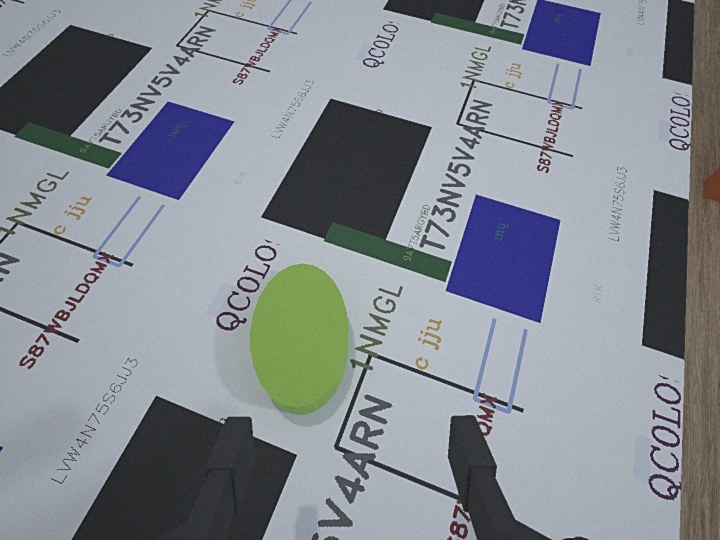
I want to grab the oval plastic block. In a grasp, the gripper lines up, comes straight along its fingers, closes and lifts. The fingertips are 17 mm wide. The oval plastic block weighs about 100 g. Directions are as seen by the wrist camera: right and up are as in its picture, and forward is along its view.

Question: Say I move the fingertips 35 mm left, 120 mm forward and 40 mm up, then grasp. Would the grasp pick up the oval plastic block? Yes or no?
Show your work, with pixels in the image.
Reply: Open fingertips: (244, 307) and (358, 307)
Their height above the table: 14 mm
Way in: clear.
The fingers overlap it by 26 mm from their tips.
Width at the pads: 59 mm
Once gripped, the pads press on it head-on.
Weight: about 100 g
Center of mass: (301, 336)
The pads can hold that.
Answer: Yes

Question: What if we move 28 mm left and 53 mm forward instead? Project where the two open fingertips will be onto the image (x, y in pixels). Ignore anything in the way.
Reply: (224, 397) and (373, 397)

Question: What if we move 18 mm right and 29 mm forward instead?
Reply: (309, 413) and (475, 412)
